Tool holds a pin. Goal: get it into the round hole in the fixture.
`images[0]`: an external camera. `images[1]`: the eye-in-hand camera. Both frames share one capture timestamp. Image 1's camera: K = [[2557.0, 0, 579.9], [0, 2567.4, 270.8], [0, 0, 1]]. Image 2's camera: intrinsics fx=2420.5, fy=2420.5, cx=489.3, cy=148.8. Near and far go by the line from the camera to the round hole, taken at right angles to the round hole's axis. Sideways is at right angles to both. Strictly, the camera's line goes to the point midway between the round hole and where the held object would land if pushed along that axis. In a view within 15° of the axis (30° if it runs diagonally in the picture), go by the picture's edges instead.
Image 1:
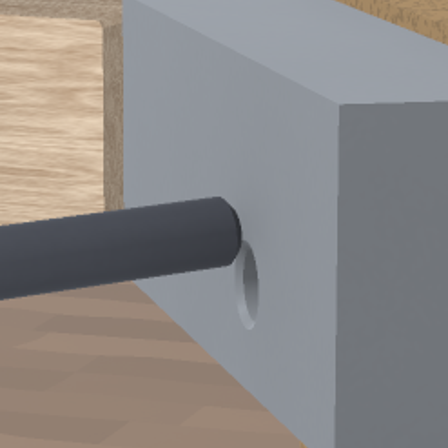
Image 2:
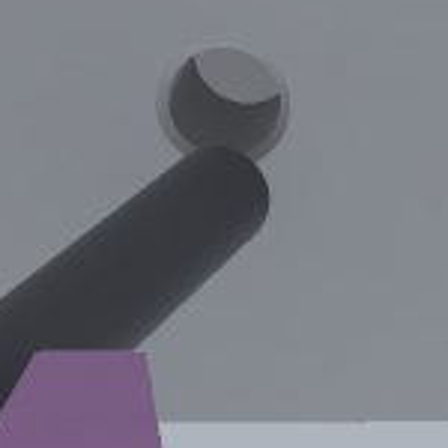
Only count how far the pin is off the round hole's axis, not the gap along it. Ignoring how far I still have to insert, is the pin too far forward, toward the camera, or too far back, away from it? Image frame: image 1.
It's too far forward.
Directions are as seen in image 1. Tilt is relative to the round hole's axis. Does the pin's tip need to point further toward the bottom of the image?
Yes
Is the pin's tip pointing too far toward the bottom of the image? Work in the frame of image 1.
No
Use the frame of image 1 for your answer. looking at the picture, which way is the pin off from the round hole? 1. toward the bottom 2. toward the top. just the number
2
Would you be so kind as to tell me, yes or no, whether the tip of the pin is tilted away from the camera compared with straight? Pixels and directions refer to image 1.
Yes
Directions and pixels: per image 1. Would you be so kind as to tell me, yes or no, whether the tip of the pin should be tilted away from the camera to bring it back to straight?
No
